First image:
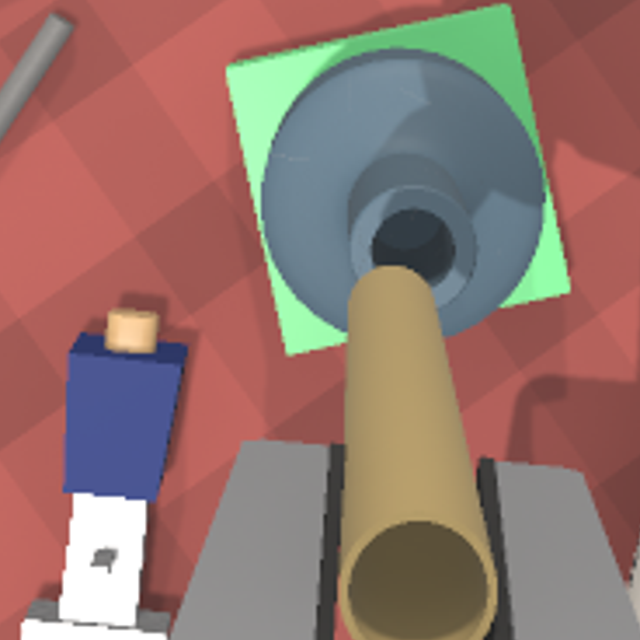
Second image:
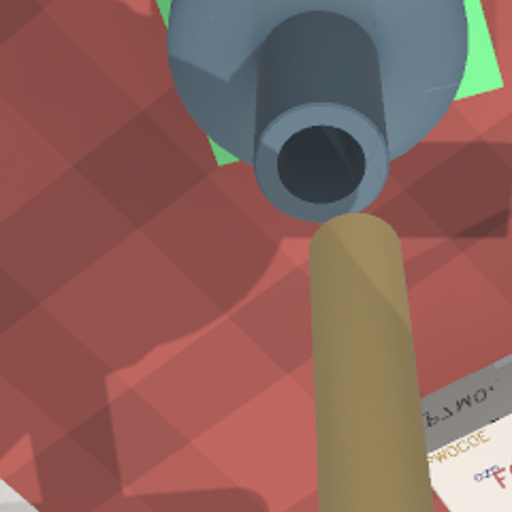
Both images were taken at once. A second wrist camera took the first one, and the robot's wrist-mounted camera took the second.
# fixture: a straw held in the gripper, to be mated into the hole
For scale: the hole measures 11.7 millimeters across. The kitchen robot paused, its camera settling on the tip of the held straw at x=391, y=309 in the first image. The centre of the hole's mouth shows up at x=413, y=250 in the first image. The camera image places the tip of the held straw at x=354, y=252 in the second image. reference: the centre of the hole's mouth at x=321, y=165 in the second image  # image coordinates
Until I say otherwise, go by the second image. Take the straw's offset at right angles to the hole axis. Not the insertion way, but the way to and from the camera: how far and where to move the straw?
2.0 mm farther from the camera
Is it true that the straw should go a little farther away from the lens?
Yes
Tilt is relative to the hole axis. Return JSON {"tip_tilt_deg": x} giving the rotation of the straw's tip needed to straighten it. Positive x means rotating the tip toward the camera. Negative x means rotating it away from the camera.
{"tip_tilt_deg": -2.1}
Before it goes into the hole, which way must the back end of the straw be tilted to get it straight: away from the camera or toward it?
The back end must be tilted 2.1° toward the camera.
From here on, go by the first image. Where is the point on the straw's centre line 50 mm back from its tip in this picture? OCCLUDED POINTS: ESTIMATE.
x=401, y=414
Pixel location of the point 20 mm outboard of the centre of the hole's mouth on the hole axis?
x=419, y=282
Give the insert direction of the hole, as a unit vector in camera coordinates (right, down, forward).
[-0.04, -0.01, 1.00]
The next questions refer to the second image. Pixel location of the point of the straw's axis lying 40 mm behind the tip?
x=373, y=476
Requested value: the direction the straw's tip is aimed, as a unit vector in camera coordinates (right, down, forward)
[0.00, -0.51, 0.86]
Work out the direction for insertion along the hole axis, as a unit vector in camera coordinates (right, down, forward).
[0.01, -0.48, 0.88]
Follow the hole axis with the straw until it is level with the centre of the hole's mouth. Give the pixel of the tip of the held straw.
x=348, y=149
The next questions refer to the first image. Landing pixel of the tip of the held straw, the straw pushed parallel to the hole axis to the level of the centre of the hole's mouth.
x=386, y=264
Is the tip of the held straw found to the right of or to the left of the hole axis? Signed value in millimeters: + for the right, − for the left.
-3.7
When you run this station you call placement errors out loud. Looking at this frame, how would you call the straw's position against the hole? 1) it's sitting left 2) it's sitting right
1
